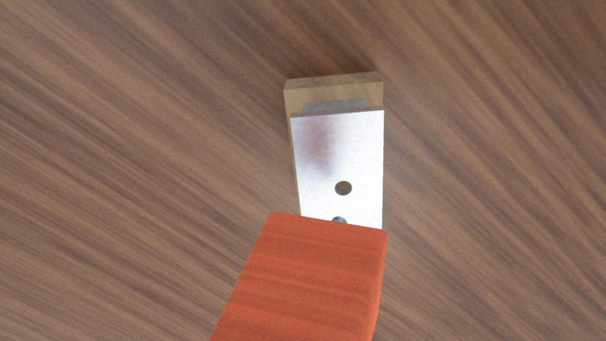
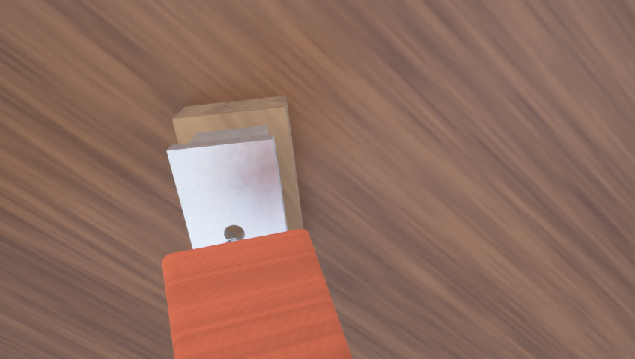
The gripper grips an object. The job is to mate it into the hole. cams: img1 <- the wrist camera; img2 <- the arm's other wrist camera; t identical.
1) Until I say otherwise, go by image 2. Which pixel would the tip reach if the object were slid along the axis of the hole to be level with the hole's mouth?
(239, 220)

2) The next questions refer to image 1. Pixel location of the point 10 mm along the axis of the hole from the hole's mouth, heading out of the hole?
(345, 203)

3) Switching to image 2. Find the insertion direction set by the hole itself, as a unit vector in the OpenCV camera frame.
[-0.05, -0.41, 0.91]

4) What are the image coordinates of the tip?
(233, 246)

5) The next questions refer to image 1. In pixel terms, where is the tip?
(339, 222)

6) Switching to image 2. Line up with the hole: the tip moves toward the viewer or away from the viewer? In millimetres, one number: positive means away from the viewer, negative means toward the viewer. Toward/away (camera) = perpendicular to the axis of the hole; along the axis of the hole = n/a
+5.4

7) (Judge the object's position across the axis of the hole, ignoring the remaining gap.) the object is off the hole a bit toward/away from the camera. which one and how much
toward, 5.4 mm

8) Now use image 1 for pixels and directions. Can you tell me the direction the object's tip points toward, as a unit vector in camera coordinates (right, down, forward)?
[0.29, -0.44, 0.85]

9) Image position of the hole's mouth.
(343, 188)

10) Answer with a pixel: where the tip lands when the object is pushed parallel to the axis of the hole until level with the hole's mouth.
(337, 199)

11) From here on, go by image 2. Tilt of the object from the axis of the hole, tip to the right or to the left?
left

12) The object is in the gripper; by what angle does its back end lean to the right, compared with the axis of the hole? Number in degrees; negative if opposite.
+15

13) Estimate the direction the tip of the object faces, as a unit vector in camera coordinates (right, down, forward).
[-0.31, -0.41, 0.86]

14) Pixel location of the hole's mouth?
(234, 233)

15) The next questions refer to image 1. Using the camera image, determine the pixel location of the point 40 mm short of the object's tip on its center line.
(307, 314)
